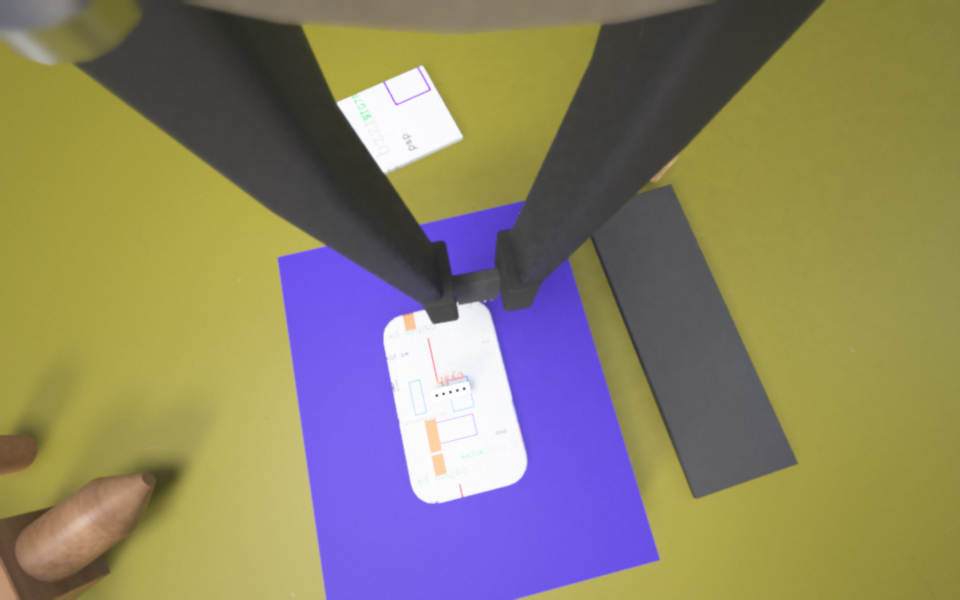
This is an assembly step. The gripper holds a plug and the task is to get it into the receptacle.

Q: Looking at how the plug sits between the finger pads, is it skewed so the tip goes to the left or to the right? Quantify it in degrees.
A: 1° right

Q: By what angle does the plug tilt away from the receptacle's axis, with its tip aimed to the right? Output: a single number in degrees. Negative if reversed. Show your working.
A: Tip at (477, 302)
30 mm back along its center line: (476, 279)
If it were straight, that would be at (476, 279)
The difference has a component of 0.6 px to the right
At about 3.42 px/mm, that's 0.6 / 3.42 = 0.2 mm
Its rear end leans asin(0.2 / 30) = 0° that way
So: 0

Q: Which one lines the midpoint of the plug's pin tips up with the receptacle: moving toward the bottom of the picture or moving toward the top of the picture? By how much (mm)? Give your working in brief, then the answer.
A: Tip at (477, 302), receptacle at (450, 392)
Gap along the axis ≈ 7.3 mm
Pushed straight in, it lands at (477, 306)
Its miss has a component of 85.6 px toward the top of the picture
Scale that way ≈ 2.71 px/mm
Offset = 85.6 / 2.71 = 31.6 mm
So: 31.6 mm down

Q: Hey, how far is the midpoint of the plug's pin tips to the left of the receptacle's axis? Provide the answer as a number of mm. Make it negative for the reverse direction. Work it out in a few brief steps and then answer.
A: Tip at (477, 302), receptacle at (450, 392)
Gap along the axis ≈ 7.3 mm
Pushed straight in, it lands at (477, 306)
Its miss has a component of 26.8 px to the right
Scale that way ≈ 2.71 px/mm
Offset = 26.8 / 2.71 = 9.9 mm
So: -9.9
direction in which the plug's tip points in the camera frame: [0.00, 0.23, 0.97]
